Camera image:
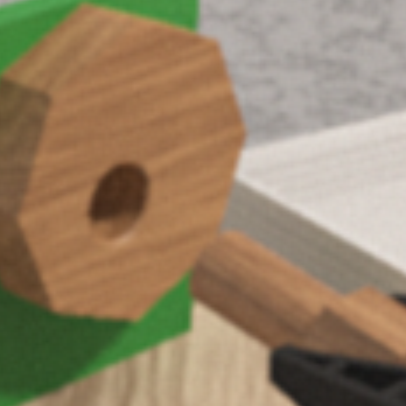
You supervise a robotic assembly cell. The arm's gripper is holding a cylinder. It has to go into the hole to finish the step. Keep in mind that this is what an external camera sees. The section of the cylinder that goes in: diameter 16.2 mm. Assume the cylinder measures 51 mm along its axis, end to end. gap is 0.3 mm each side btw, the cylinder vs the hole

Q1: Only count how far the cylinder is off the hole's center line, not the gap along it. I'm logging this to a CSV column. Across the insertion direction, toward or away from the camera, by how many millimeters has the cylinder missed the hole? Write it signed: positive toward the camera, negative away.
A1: 2

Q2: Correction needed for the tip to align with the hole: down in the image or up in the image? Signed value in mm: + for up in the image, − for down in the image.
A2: +4

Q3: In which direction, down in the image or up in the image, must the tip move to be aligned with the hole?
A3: up

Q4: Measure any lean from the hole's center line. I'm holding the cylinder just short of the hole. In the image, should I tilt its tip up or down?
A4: Down

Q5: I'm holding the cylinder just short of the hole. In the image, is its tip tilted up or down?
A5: Up
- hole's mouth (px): [119, 203]
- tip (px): [218, 266]
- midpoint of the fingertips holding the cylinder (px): [331, 336]
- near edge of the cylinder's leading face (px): [196, 258]
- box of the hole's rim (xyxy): [91, 164, 148, 242]
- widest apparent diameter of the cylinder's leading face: 82 px
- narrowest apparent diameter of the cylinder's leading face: 45 px
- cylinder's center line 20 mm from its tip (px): [291, 314]
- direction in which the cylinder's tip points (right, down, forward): [-0.64, -0.46, 0.62]
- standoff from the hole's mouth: 31 mm
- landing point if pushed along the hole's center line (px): [106, 221]
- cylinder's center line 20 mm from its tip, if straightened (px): [294, 297]
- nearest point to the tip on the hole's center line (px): [231, 248]
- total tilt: 10°
